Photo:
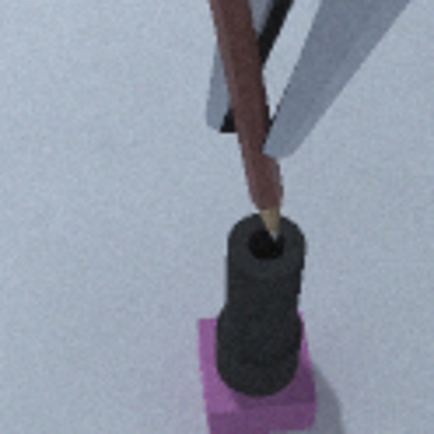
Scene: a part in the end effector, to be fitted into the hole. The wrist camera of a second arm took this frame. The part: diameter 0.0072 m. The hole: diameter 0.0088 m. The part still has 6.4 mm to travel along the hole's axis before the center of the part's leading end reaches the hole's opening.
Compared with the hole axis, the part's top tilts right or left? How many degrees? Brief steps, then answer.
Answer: Bottom at (275, 239)
50 mm back along its center line: (243, 73)
If it were straight, that would be at (288, 92)
The difference has a component of 46.8 px left
At about 5.34 px/mm, that's 46.8 / 5.34 = 8.8 mm
Its top leans asin(8.8 / 50) = 10° that way, so its bottom points right
Final answer: Left, 10°
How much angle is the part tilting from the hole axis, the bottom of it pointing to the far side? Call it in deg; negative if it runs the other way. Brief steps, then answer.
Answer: If it were straight, the part would be seen about 34° from end-on
It's seen about 40° from end-on
Its top leans 40 - 34 = 6° to the far side, so its bottom points to the near side
Final answer: -6
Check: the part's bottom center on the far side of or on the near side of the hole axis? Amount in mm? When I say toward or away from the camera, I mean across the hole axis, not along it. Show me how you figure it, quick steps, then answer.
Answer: Bottom at (275, 239), hole at (266, 244)
Gap along the axis ≈ 6.4 mm
Pushed straight in, it lands at (273, 255)
Its miss has a component of 9.6 px to the near side
Scale that way ≈ 3.71 px/mm
Offset = 9.6 / 3.71 = 2.6 mm
Final answer: Near side, 2.6 mm
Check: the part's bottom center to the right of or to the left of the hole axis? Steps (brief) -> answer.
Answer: Bottom at (275, 239), hole at (266, 244)
Gap along the axis ≈ 6.4 mm
Pushed straight in, it lands at (273, 255)
Its miss has a component of 7.8 px right
Scale that way ≈ 4.46 px/mm
Offset = 7.8 / 4.46 = 1.7 mm
Final answer: Right
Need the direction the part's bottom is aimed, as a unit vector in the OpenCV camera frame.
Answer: [0.19, 0.47, 0.86]
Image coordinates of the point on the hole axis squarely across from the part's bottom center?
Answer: (268, 228)
